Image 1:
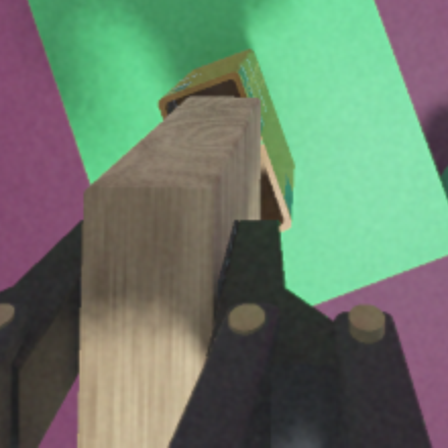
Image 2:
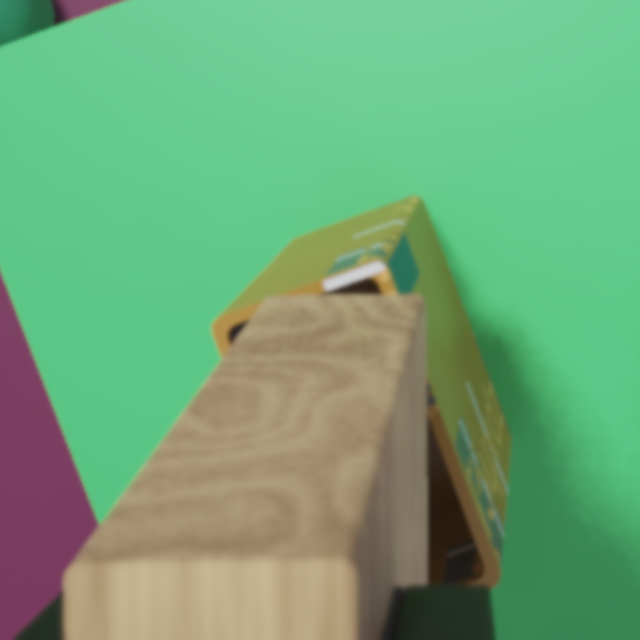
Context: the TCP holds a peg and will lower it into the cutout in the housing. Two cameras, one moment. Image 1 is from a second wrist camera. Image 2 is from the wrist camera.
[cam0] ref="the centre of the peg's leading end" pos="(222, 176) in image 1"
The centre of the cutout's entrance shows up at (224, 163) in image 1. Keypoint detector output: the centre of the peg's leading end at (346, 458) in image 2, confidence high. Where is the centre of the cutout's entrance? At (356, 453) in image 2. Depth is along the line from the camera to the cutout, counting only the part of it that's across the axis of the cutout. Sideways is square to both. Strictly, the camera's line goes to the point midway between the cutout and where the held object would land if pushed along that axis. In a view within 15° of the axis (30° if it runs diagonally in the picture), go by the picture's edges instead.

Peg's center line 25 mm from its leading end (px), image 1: (199, 223)
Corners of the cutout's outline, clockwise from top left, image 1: (163, 103), (234, 77), (285, 223), (214, 250)
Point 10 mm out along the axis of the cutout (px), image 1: (217, 178)
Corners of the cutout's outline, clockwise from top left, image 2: (223, 328), (375, 273), (488, 576), (338, 629)
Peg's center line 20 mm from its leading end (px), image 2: (315, 550)
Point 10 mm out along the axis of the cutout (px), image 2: (340, 491)
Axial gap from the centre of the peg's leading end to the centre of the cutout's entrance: 5 mm
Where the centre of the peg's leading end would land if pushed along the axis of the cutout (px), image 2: (353, 441)
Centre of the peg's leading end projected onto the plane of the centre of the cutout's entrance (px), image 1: (225, 169)
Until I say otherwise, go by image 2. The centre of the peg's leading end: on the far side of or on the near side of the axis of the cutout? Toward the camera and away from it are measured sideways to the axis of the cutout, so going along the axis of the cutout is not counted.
Near side
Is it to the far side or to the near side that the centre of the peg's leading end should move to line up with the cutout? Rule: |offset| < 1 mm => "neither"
Far side
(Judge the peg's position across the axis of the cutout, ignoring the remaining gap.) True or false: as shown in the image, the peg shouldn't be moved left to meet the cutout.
True
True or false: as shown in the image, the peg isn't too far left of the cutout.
False
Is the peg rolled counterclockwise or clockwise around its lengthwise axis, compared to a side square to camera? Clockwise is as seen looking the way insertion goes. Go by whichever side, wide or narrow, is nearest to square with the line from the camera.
Counterclockwise
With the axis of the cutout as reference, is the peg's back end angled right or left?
Right
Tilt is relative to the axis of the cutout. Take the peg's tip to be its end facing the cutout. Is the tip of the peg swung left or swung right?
It's swung left.
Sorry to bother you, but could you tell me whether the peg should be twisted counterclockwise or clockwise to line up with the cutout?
Counterclockwise
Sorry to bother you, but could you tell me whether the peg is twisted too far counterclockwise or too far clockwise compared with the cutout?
Clockwise
